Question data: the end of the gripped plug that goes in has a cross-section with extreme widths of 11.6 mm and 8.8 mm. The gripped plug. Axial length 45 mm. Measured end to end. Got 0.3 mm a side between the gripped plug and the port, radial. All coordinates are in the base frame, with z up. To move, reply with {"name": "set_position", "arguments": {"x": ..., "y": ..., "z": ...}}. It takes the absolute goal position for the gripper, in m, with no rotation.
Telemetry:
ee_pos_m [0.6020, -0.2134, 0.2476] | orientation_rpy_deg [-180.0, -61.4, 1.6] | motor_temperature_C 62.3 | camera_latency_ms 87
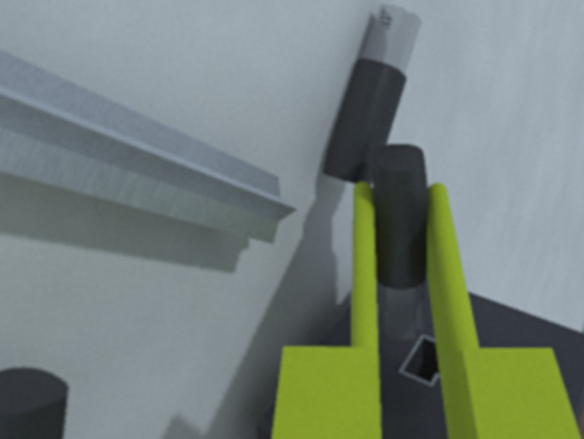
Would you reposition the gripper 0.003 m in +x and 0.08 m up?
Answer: {"name": "set_position", "arguments": {"x": 0.6050, "y": -0.2134, "z": 0.3276}}
